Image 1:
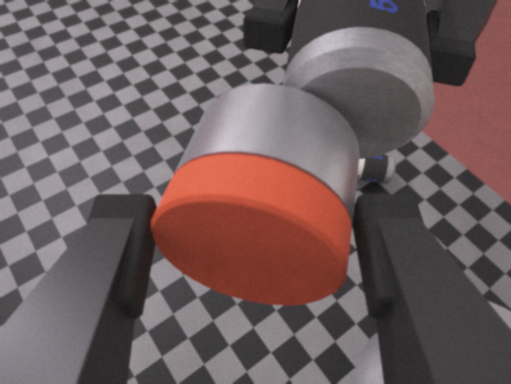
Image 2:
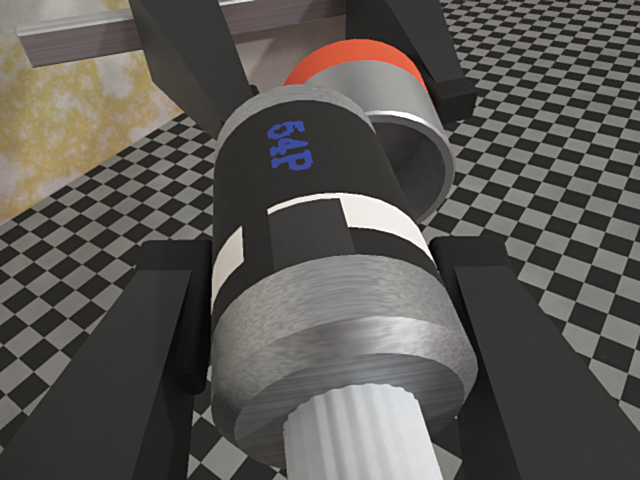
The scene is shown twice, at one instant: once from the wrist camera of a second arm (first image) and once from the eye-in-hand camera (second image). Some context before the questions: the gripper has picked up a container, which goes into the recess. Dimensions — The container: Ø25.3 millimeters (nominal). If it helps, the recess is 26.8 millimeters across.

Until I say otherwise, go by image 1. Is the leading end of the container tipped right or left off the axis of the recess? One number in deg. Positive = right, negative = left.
4
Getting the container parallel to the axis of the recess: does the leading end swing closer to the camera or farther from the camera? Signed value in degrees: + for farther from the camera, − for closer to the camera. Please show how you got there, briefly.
Leading end at (352, 119)
30 mm back along its center line: (358, 14)
If it were straight, that would be at (364, 27)
The difference has a component of 12.4 px closer to the camera
At about 4.68 px/mm, that's 12.4 / 4.68 = 2.6 mm
Its tail end leans asin(2.6 / 30) = 5° that way, so its leading end points farther from the camera
Final answer: -5
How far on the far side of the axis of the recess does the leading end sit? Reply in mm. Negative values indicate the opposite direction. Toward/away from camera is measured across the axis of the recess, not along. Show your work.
Image 1: leading end at (352, 119), recess at (276, 150)
Image 2: leading end at (296, 154), recess at (368, 186)
Let g be the gap along the axis, d the offset away from image 1's camera, and s the offset to the right in image 1
s ≈ 11.9 mm
In image 1 it looks 8.6 mm out along the axis: 0.72 g - 0.69 d + 0.08 s = 8.6
In image 2 it looks -7.6 mm out along the axis: 0.69 g + 0.71 d - 0.13 s = -7.6
Solving: g = 1.3 mm, d = -9.8 mm
Final answer: -9.8
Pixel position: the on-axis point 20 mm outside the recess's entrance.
(295, 87)
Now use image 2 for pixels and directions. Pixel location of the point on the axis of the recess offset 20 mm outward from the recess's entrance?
(389, 277)
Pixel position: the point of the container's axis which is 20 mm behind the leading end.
(313, 240)
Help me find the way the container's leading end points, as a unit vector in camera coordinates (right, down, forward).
[-0.15, -0.67, 0.72]
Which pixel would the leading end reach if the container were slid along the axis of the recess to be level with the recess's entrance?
(295, 149)
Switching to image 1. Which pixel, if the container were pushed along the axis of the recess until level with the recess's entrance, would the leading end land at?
(351, 124)
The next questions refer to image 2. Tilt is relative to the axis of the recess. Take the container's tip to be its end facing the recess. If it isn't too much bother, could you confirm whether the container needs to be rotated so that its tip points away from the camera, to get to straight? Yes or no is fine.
No
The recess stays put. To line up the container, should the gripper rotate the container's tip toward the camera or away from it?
Rotate the tip 5° toward the camera.
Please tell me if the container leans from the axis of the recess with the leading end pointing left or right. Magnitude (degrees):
4° left
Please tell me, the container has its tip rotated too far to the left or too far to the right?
Too far to the left.
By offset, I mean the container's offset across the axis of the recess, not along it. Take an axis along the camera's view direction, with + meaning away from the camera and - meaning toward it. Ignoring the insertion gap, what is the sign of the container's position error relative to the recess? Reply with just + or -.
-
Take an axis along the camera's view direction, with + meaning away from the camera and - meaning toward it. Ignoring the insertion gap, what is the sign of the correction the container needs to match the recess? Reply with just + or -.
+
